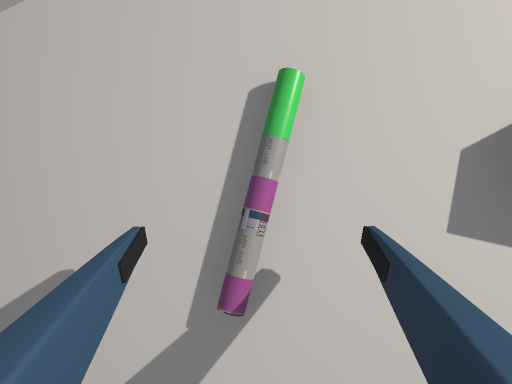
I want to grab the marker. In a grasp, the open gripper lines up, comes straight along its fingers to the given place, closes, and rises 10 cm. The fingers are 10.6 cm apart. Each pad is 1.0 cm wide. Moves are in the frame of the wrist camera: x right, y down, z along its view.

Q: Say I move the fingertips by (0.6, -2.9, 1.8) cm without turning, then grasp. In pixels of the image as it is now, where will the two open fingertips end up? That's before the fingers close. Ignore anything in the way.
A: (168, 176) and (360, 176)

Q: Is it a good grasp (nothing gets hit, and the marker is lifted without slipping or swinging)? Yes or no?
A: No
